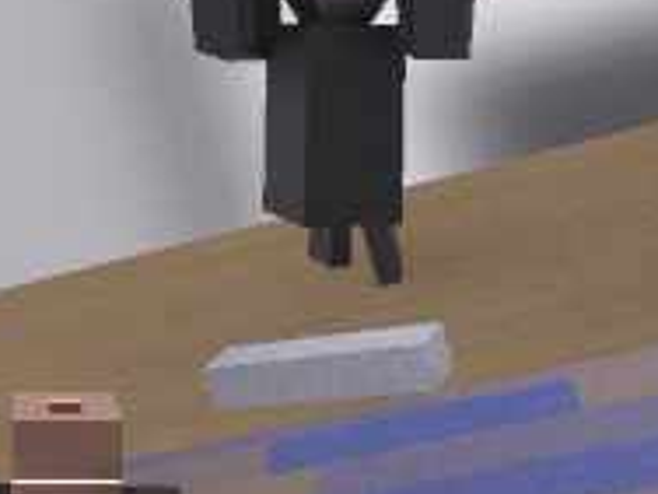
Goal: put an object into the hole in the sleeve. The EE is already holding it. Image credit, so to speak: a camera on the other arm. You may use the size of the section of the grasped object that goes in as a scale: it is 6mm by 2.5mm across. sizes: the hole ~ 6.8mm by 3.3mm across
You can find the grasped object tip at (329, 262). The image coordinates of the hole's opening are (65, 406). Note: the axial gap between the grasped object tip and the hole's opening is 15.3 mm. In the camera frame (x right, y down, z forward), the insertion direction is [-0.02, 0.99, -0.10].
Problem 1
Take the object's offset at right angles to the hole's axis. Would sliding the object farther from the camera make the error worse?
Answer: Yes
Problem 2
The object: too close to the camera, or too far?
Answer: Too far
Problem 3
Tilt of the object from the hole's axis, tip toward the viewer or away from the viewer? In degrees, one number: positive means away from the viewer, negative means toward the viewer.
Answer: +5
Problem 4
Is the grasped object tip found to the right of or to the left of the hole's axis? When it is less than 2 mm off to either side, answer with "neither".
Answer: right
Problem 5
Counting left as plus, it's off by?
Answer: -28.4 mm
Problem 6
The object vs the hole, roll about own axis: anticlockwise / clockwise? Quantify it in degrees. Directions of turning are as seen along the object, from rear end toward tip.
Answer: Can't tell exactly from this view: somewhere between 1° clockwise and 29° anticlockwise. I'd look again from closer, or from another side.
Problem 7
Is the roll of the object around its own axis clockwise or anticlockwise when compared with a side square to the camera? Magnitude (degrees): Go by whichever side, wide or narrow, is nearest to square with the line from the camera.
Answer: Unclear from this view: somewhere between 12° anticlockwise and 42° anticlockwise. I'd look again from closer, or from another side.
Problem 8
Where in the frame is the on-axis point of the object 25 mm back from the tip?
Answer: (334, 34)
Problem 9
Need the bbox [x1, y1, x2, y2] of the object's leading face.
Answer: [308, 257, 351, 267]
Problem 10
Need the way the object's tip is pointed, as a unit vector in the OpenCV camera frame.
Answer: [-0.02, 1.00, -0.01]
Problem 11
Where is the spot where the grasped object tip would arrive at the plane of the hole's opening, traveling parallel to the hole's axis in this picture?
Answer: (329, 405)
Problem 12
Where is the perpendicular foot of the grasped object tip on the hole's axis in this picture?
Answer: (67, 260)
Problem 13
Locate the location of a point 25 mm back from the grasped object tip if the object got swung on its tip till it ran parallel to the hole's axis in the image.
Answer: (328, 34)
